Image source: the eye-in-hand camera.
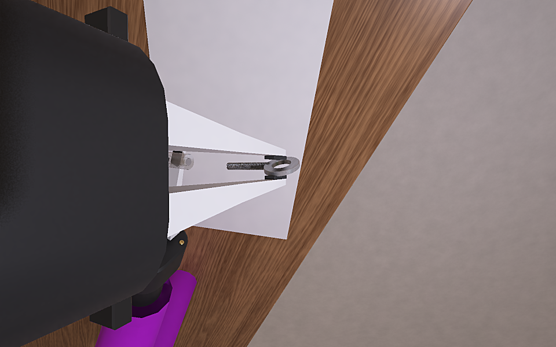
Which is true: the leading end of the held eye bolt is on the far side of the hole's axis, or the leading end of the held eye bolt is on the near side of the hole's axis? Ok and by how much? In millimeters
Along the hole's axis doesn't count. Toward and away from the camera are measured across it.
3 mm to the near side

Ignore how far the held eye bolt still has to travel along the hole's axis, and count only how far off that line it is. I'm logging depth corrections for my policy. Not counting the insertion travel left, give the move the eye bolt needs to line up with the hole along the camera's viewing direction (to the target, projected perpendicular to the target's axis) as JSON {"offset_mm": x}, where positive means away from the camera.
{"offset_mm": 3}

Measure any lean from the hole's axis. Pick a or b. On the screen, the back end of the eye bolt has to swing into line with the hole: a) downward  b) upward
a

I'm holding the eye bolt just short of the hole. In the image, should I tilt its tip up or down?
Up

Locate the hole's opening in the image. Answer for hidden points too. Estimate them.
(188, 161)

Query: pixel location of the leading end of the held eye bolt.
(228, 166)

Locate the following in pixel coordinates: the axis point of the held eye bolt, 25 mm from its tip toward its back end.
(260, 166)

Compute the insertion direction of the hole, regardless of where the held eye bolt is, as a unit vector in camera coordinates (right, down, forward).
[-0.90, -0.10, 0.42]

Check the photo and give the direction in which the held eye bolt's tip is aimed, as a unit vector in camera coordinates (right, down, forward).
[-0.90, -0.01, 0.43]

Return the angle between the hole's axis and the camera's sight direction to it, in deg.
48

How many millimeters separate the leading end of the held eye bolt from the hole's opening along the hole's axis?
37 mm

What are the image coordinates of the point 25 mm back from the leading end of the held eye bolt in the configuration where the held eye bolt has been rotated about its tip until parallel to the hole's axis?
(260, 169)

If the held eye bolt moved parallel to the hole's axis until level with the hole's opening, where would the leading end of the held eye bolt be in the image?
(185, 161)
